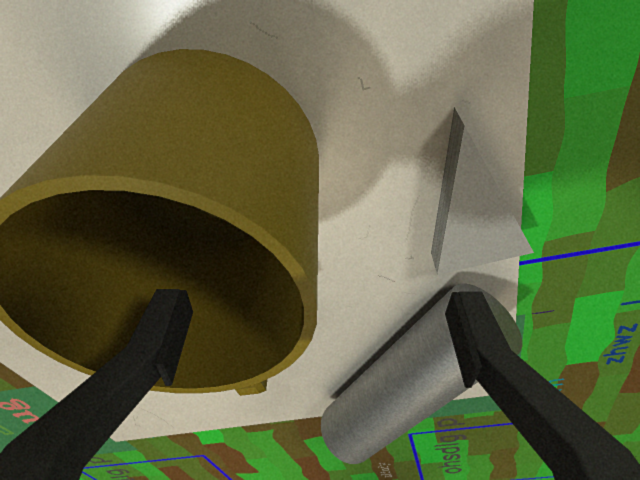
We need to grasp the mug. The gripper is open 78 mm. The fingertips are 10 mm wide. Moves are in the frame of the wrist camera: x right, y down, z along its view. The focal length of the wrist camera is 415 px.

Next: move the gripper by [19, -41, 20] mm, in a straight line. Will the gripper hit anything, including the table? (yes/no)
no

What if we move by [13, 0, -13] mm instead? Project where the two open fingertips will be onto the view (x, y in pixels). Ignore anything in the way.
[222, 307] and [511, 310]

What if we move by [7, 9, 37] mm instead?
[237, 309] and [437, 311]

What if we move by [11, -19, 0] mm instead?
[227, 237] and [484, 239]

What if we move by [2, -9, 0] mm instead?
[196, 271] and [453, 273]

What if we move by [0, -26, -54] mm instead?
[94, 195] and [542, 198]

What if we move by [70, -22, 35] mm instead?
[399, 230] and [601, 231]

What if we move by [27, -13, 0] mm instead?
[279, 258] and [536, 260]
